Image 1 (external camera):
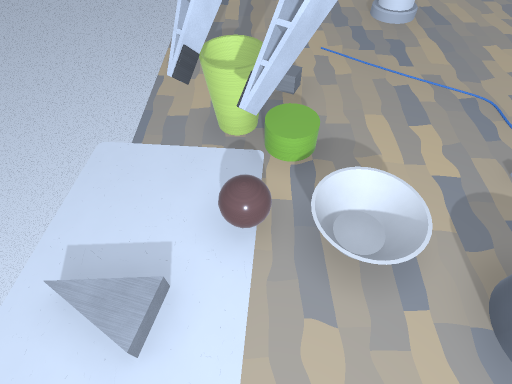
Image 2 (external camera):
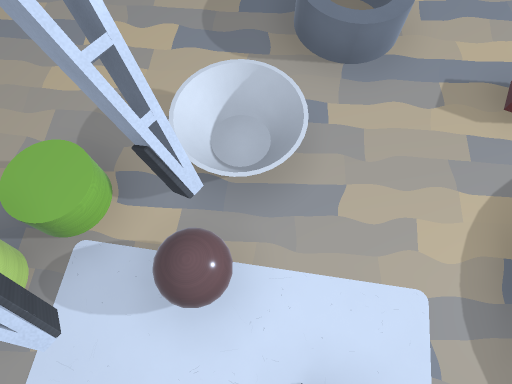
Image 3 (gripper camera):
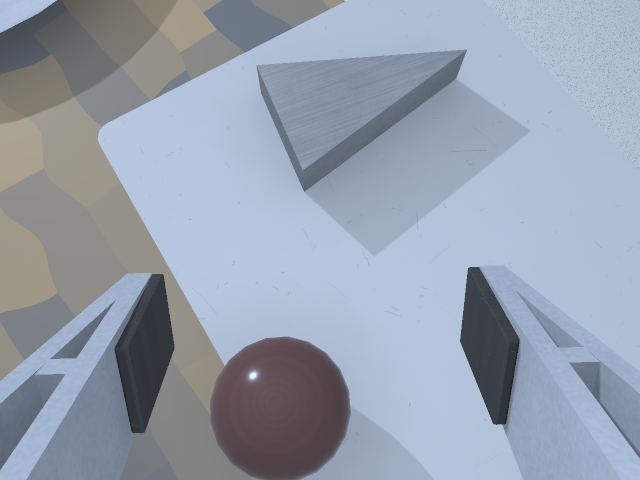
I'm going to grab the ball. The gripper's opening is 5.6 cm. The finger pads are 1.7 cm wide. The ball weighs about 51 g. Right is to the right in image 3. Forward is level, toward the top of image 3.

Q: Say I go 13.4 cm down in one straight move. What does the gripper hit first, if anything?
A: The ball
